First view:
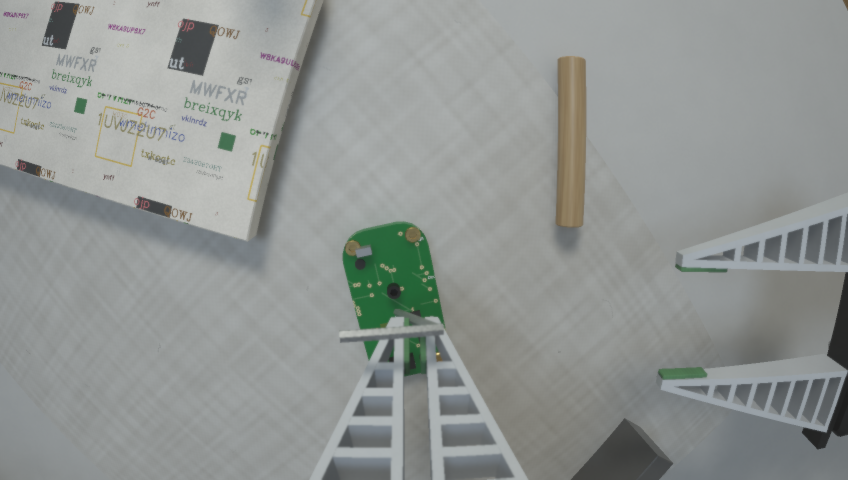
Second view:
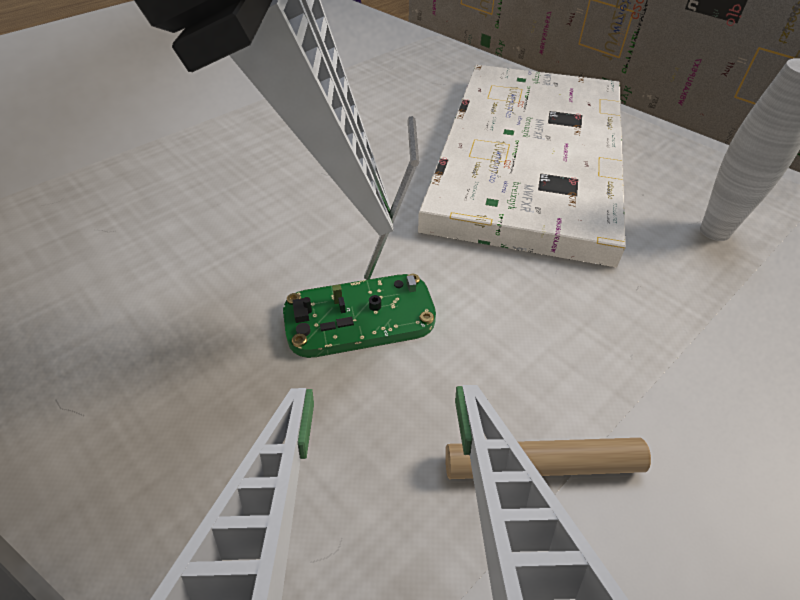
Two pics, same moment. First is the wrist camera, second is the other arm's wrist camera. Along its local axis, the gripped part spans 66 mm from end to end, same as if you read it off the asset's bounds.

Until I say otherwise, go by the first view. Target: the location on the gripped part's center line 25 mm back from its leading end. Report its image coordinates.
[408, 317]

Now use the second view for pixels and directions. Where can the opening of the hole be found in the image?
[374, 299]

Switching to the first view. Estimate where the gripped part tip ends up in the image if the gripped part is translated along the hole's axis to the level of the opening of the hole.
[395, 299]

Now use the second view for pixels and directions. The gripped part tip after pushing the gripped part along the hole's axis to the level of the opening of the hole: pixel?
[368, 300]

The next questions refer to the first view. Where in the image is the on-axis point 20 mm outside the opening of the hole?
[396, 309]

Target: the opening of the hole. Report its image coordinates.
[394, 292]

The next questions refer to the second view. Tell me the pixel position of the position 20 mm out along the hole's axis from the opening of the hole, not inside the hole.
[373, 267]

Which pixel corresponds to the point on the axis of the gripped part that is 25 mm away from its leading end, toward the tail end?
[382, 238]

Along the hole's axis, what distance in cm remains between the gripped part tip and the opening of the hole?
1.46 cm

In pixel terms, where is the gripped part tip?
[366, 277]

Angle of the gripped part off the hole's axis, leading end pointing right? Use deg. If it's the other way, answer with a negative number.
-16.3

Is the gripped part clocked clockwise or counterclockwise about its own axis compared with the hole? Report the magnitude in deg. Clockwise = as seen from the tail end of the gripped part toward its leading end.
Hard to tell from this view: probably between 17.0° clockwise and 16.0° counterclockwise. A closer look or another angle would help.

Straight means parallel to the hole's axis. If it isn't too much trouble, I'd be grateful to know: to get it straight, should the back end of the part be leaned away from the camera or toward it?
Away

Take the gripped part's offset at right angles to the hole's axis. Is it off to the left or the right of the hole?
left

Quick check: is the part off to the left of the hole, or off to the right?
It's off to the left.

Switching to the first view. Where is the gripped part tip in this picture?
[397, 312]
